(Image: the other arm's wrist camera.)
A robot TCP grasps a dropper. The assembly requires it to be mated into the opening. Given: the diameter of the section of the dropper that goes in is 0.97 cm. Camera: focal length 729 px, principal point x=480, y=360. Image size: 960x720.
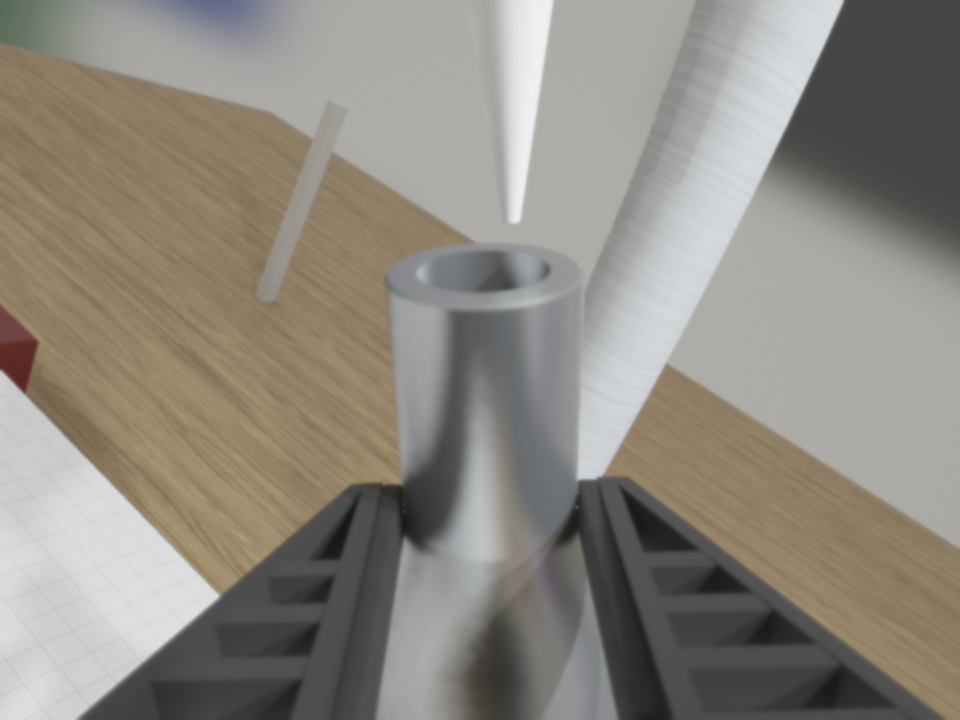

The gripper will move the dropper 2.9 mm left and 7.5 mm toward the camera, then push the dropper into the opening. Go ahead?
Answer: Not yet. Swing the dropper's back end 5.4° away from the camera, pivoting on its tip. Then make that move, and slide it straight in.
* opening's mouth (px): x=483, y=269
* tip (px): x=510, y=219
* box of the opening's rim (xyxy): [417, 250, 550, 292]
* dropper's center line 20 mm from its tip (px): x=510, y=16
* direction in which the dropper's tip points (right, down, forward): [0.02, 0.86, 0.51]
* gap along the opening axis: 3.1 mm
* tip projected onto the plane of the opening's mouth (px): x=510, y=247
